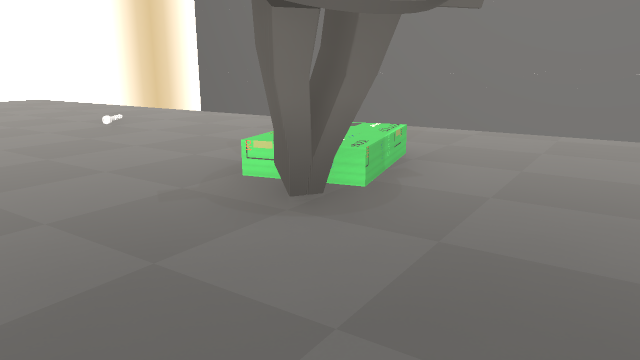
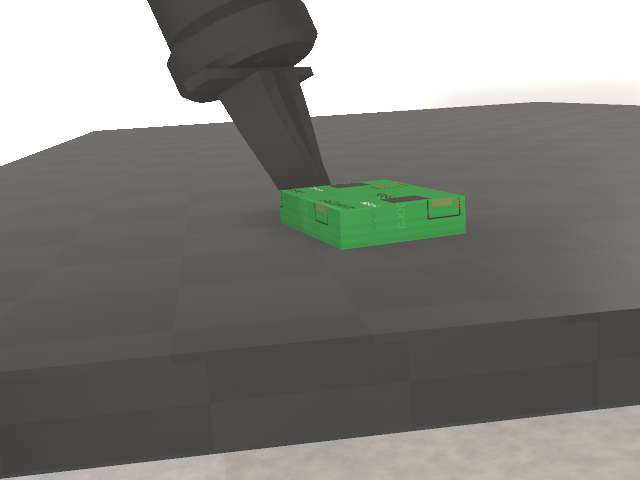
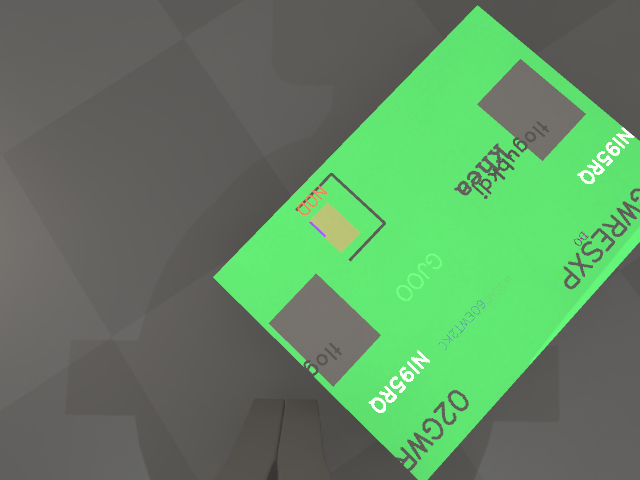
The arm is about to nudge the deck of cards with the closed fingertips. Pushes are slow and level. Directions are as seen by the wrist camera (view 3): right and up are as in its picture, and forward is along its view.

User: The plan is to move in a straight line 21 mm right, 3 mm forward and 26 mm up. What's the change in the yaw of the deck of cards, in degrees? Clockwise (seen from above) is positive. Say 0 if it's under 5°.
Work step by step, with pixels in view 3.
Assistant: The push goes from [286, 442] to [376, 324].
In view 3, it goes mostly up.
The center of mass is at [442, 235].
The push's line passes through the center of mass.
Pushing up, through the center of mass, slides it with almost no turn.
Answer: 0
